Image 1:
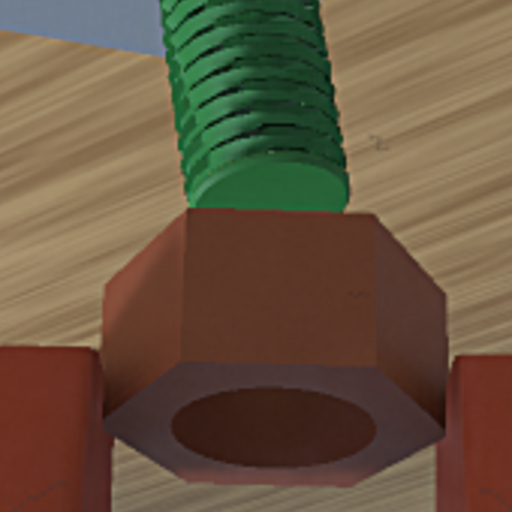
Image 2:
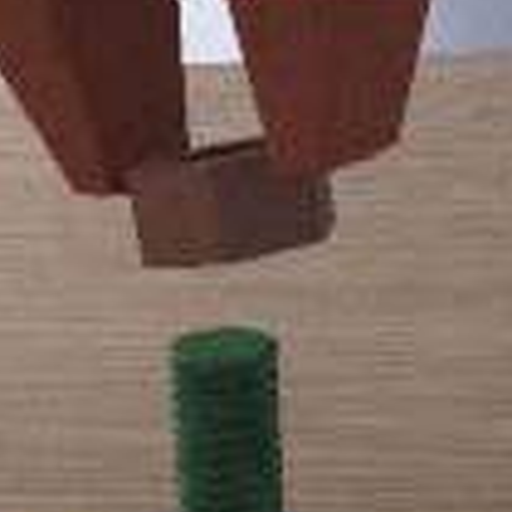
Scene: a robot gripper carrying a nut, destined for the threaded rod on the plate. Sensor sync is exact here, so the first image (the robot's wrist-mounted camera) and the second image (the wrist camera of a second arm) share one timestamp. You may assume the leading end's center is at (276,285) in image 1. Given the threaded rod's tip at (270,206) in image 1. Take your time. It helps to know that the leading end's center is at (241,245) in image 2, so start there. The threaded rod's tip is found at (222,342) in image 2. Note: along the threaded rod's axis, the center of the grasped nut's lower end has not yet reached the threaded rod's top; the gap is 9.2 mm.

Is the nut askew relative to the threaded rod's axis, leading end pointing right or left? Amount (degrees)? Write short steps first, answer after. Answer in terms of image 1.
Leading end at (276,285)
10 mm back along its center line: (273,427)
If it were straight, that would be at (297,425)
The difference has a component of 24.2 px left
At about 16.01 px/mm, that's 24.2 / 16.01 = 1.5 mm
Its back end leans asin(1.5 / 10) = 9° that way, so its leading end points right
=> right, 9°

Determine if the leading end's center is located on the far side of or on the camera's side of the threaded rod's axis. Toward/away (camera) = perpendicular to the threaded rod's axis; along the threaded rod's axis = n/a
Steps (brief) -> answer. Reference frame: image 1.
Image 1: leading end at (276,285), threaded rod at (270,206)
Image 2: leading end at (241,245), threaded rod at (222,342)
Let g be the gap along the axis, d the offset away from image 1's camera, and s the offset to the right in image 1
s ≈ -0.4 mm
In image 1 it looks 5.0 mm out along the axis: 0.85 g + 0.53 d = 5.0
In image 2 it looks 10.1 mm out along the axis: 0.95 g - 0.25 d - 0.17 s = 10.1
Solving: g = 9.2 mm, d = -5.3 mm
=> camera's side

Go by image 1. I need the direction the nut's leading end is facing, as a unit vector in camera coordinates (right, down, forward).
[0.01, -0.93, 0.36]

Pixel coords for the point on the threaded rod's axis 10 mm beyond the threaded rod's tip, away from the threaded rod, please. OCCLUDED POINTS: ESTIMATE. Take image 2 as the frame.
(217,250)

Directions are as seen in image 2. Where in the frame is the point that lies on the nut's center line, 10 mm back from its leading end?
(225,152)

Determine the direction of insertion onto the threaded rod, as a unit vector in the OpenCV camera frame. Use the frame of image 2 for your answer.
[0.07, 0.94, 0.33]

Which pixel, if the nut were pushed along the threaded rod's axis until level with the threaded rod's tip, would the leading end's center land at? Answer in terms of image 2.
(245,328)

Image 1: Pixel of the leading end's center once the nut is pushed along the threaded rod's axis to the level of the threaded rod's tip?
(257,166)
